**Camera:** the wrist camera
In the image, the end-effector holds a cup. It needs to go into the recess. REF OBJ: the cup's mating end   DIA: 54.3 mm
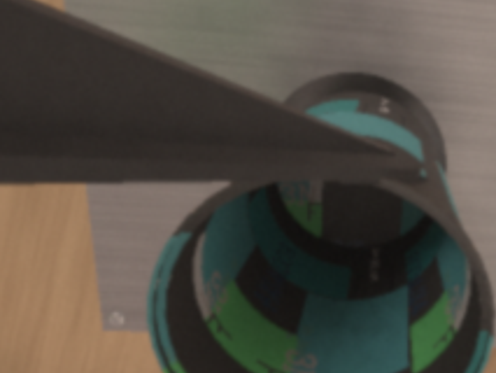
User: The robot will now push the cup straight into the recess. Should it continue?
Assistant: Yes. It's lined up and straight, so slide it straight in.
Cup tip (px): [357, 173]
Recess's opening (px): [355, 164]
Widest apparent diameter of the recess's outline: 185 px
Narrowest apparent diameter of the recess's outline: 173 px
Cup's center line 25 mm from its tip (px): [352, 200]
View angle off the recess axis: 18°
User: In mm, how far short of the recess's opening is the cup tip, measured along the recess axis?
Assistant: Can't tell exactly from this far: roughly 0 to 20 mm. A closer look would settle it.
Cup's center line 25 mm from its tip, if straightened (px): [352, 200]
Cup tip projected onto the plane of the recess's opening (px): [358, 171]
